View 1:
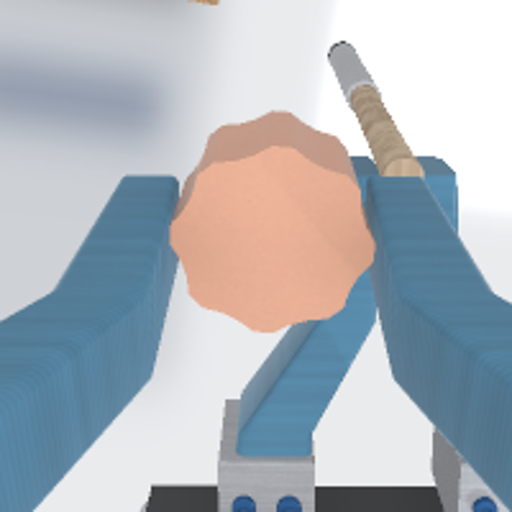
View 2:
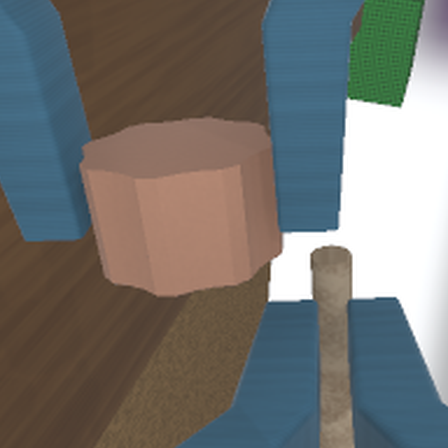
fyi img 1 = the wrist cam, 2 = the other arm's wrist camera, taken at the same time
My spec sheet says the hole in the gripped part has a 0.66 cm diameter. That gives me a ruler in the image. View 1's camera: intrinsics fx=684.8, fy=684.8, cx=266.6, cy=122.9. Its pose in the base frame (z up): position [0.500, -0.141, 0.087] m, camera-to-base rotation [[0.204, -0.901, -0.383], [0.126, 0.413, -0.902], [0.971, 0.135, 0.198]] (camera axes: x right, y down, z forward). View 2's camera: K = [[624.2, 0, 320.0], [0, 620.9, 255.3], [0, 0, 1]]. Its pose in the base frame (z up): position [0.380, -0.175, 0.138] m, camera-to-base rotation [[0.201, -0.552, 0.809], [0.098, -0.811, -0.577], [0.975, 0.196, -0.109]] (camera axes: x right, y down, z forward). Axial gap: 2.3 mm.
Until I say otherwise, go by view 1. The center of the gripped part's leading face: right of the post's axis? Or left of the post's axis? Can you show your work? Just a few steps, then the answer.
Leading end at (272, 194), post at (403, 177)
Gap along the axis ≈ 2.3 mm
Pushed straight on, it lands at (272, 188)
Its miss has a component of 129.8 px left
Scale that way ≈ 6.48 px/mm
Offset = 129.8 / 6.48 = 20.0 mm
Answer: Left
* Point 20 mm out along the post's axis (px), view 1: (432, 235)
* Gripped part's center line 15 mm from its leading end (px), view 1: (272, 238)
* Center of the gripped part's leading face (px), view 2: (194, 250)
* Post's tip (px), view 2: (330, 254)
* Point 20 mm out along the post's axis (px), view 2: (326, 126)
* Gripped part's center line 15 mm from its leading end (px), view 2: (180, 154)
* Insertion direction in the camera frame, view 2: [0.04, 0.89, 0.46]
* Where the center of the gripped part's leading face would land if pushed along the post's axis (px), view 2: (196, 264)
